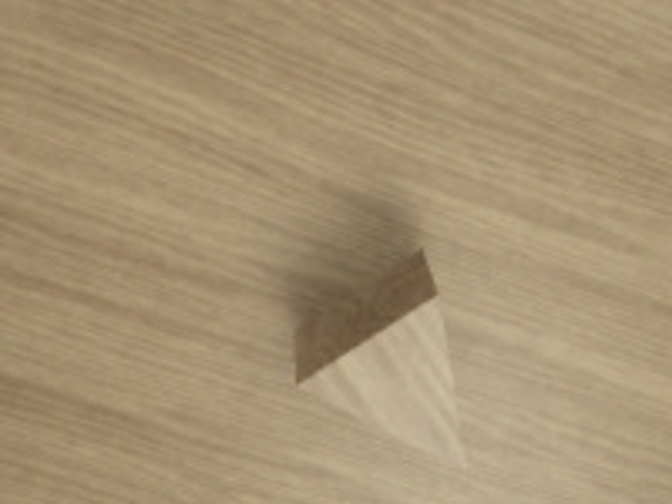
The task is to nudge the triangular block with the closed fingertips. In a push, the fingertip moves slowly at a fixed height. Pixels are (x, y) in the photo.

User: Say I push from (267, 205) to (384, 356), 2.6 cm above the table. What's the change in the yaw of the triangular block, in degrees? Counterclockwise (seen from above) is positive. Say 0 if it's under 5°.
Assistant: 0
